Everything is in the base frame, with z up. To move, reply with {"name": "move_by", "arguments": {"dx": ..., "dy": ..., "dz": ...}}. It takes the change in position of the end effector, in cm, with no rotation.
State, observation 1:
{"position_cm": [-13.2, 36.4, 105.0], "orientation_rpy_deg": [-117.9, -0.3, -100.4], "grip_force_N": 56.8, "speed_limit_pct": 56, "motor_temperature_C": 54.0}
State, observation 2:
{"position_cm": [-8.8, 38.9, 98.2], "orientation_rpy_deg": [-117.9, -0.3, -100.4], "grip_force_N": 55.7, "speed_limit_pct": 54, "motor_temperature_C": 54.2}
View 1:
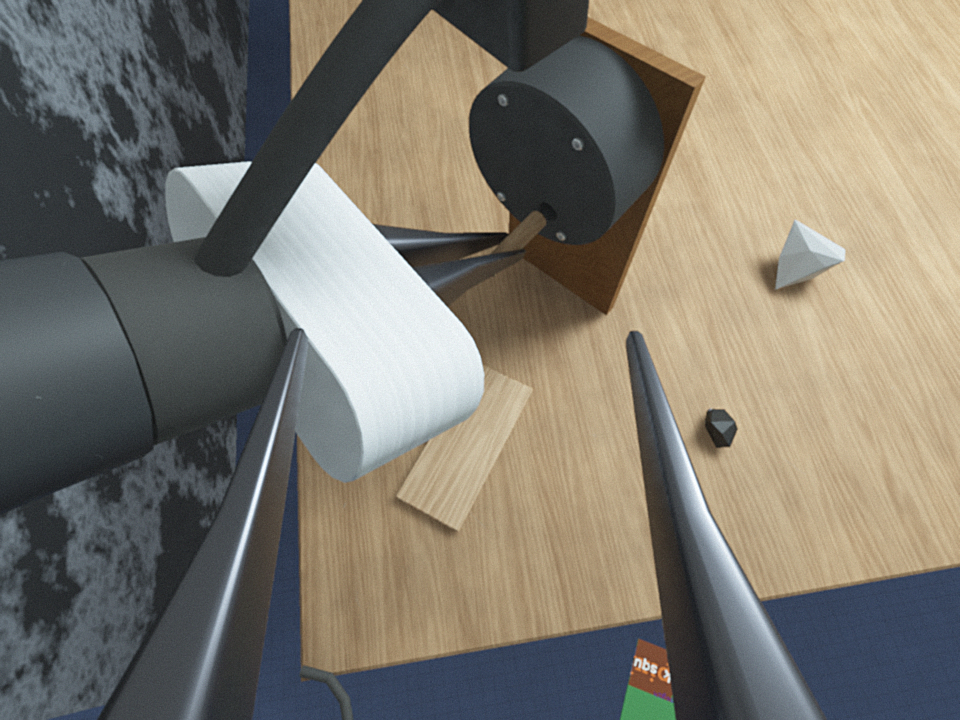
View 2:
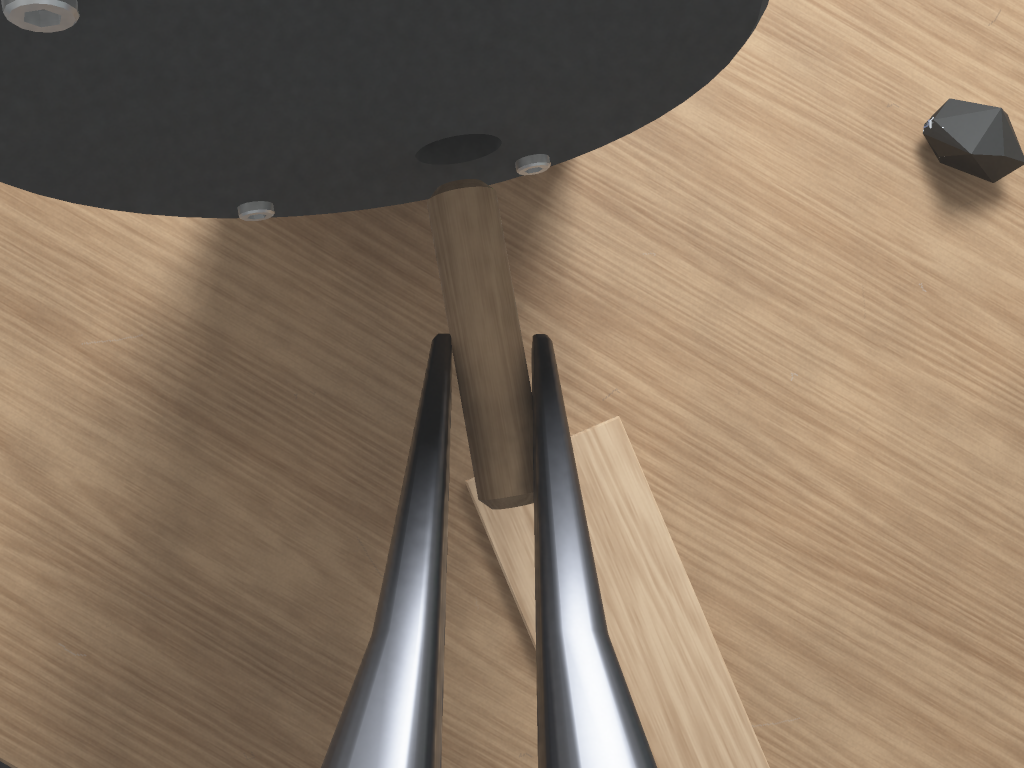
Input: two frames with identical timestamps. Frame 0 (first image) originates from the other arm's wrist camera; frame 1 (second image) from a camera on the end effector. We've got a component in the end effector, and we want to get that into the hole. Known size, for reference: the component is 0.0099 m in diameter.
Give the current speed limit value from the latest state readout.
54%
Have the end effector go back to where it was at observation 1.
{"name": "move_by", "arguments": {"dx": -4.4, "dy": -2.5, "dz": 6.8}}
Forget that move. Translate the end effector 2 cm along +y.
{"name": "move_by", "arguments": {"dx": 0.0, "dy": 2.0, "dz": 0.0}}
